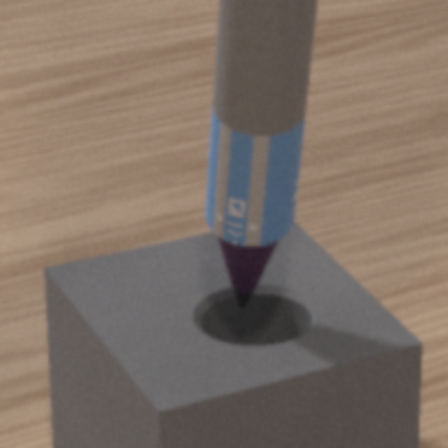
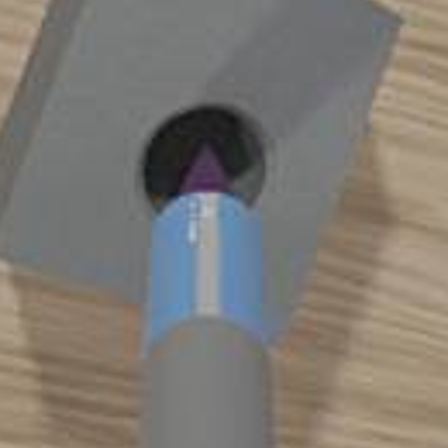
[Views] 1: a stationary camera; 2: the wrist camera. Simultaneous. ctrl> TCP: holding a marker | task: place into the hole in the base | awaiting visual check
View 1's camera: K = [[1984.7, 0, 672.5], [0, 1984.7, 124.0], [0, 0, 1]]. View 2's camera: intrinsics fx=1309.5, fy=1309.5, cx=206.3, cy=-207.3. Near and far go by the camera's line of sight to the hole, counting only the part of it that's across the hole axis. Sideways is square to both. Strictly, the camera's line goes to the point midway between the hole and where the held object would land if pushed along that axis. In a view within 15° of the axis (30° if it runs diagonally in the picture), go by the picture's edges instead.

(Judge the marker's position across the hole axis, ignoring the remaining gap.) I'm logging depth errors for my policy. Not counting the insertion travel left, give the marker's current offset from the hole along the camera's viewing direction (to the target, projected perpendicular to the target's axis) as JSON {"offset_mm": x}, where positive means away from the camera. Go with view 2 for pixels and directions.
{"offset_mm": -2}
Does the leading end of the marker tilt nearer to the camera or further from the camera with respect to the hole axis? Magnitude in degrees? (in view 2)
8 degrees nearer
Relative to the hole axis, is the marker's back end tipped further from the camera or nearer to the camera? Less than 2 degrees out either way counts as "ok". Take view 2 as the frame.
further
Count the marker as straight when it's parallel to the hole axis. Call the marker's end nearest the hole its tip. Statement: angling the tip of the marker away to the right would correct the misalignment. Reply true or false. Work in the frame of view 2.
false
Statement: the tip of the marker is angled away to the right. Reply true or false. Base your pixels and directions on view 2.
true
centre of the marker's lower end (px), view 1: [242, 305]
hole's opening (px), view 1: [256, 314]
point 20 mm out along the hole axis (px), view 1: [256, 176]
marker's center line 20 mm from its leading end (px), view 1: [251, 195]
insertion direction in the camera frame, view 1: [-0.08, 0.91, 0.40]
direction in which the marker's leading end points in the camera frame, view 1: [-0.20, 0.74, 0.64]
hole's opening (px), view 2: [206, 172]
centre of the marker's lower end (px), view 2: [206, 150]
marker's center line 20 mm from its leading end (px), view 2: [206, 262]
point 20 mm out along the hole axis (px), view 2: [242, 236]
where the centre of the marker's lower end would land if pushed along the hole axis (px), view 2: [206, 150]
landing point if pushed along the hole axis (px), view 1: [242, 307]
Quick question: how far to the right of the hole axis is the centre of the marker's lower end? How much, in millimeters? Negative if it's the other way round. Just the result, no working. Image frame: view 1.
-2
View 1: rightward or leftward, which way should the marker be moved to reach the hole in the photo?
rightward
